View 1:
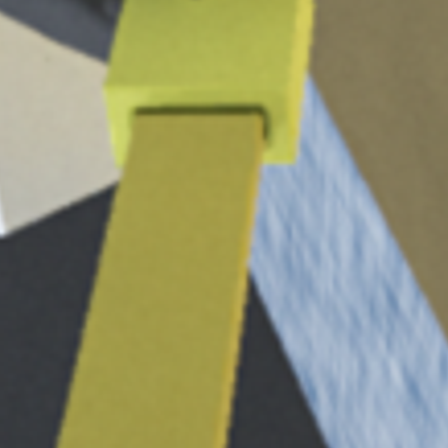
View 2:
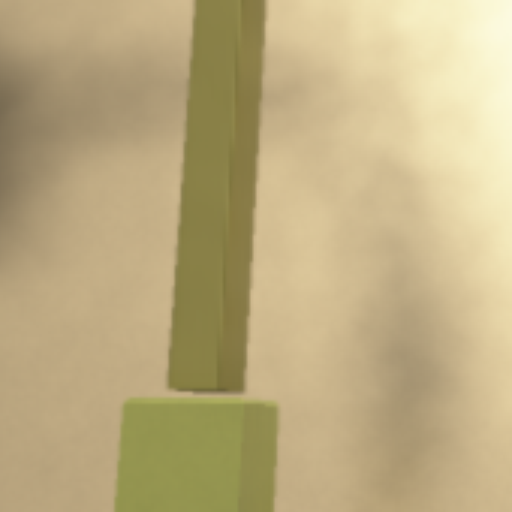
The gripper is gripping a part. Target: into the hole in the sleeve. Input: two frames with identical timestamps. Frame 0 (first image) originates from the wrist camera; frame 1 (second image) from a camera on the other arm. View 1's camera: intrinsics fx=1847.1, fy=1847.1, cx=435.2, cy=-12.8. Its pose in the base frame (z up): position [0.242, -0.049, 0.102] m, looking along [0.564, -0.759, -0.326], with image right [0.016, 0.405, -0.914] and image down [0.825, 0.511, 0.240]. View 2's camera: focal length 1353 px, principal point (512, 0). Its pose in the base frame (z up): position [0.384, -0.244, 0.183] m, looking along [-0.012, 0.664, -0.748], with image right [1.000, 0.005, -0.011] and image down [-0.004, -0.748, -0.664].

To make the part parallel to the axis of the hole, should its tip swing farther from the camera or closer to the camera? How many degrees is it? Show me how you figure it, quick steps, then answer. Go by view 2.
Tip at (207, 391)
30 mm back along its center line: (228, 69)
If it were straight, that would be at (228, 69)
The difference has a component of 0.0 px farther from the camera
At about 2.49 px/mm, that's 0.0 / 2.49 = 0.0 mm
Its back end leans asin(0.0 / 30) = 0° that way
So: 0°

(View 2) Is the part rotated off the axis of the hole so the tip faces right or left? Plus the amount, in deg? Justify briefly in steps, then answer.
Tip at (207, 391)
30 mm back along its center line: (228, 69)
If it were straight, that would be at (228, 69)
The difference has a component of 0.0 px left
At about 10.52 px/mm, that's 0.0 / 10.52 = 0.0 mm
Its back end leans asin(0.0 / 30) = 0° that way
So: 0°
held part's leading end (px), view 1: (199, 133)
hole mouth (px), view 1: (200, 128)
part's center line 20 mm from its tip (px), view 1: (173, 274)
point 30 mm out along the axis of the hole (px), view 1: (160, 350)
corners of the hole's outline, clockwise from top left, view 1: (132, 110), (263, 108), (267, 147), (138, 149)
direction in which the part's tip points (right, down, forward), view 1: [0.01, -0.56, 0.83]
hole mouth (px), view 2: (206, 399)
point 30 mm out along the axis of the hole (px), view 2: (227, 76)
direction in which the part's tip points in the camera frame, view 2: [0.00, 0.96, -0.30]
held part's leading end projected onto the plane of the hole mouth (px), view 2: (206, 399)
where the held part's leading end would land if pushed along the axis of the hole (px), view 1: (200, 128)

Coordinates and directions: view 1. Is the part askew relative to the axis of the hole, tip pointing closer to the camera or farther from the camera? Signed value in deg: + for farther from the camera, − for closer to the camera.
0
